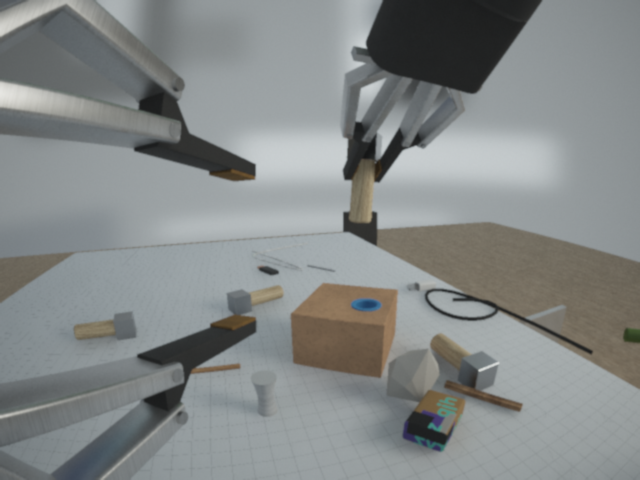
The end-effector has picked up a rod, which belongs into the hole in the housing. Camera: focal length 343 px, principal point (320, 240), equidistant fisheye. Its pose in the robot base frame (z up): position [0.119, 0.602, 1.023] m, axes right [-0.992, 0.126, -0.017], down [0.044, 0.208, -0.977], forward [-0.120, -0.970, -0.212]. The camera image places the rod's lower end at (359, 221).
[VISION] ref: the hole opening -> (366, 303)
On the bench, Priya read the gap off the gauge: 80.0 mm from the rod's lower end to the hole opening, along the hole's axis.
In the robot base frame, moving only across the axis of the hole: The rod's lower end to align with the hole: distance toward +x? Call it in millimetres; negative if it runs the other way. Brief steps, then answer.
Move to the right ≈ 7.0 mm, along [-0.97, 0.25, 0.00]
Move away from the viewer ≈ 5.7 mm, along [-0.25, -0.97, 0.00]
x: 7.0 × -0.97 + 5.7 × -0.25 = -8.2 mm
Answer: -8.2

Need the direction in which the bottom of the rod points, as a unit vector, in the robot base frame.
[0.08, 0.02, -1.00]

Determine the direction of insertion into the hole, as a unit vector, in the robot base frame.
[0.00, 0.00, -1.00]

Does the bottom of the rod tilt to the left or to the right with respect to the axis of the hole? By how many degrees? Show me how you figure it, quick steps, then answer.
Bottom at (359, 221)
50 mm back along its center line: (363, 165)
If it were straight, that would be at (359, 164)
The difference has a component of 4.2 px to the right
At about 1.15 px/mm, that's 4.2 / 1.15 = 3.7 mm
Its rear end leans asin(3.7 / 50) = 4° that way, so its bottom points to the left
Answer: left, 4 degrees

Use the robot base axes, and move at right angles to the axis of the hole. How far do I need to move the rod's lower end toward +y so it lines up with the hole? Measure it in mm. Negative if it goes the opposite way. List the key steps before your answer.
Move to the right ≈ 7.0 mm, along [-0.97, 0.25, 0.00]
Move away from the viewer ≈ 5.7 mm, along [-0.25, -0.97, 0.00]
y: 7.0 × 0.25 + 5.7 × -0.97 = -3.8 mm
Answer: -3.8

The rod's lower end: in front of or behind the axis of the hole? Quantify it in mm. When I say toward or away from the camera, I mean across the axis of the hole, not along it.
Unclear from this view: probably between 15.0 mm in front and 4.0 mm in front. A closer look or another angle would help.

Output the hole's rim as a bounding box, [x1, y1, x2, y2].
[355, 299, 376, 308]

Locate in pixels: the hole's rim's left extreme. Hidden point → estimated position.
(355, 303)

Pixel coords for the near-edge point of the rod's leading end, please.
(359, 223)

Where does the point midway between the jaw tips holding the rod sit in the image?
(361, 176)

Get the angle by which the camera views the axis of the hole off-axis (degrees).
67 degrees

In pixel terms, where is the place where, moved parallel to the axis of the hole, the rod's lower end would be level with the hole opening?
(358, 306)
